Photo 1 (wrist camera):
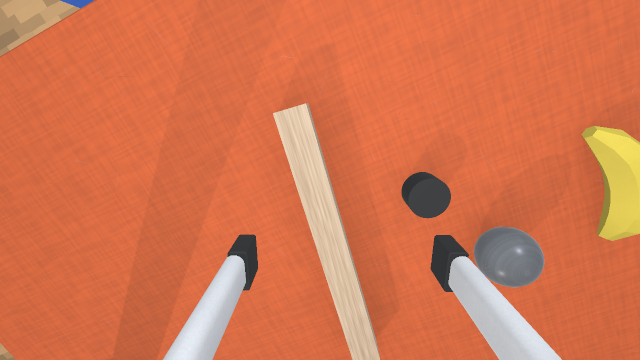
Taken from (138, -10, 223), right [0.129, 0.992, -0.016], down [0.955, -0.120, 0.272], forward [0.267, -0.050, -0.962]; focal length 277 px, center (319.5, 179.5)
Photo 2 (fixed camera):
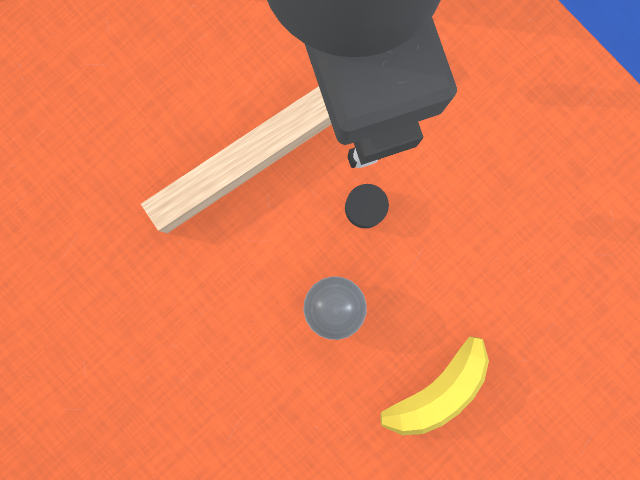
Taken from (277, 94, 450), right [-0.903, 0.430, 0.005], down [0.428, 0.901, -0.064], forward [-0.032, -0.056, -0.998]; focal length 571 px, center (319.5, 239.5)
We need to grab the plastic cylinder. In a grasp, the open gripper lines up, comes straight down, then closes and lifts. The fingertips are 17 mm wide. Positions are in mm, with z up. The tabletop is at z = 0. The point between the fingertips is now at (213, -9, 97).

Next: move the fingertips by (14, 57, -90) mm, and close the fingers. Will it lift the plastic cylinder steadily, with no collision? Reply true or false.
true

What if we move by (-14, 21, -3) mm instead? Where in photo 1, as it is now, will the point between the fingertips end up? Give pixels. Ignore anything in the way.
(382, 219)

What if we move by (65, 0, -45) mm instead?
(349, 299)
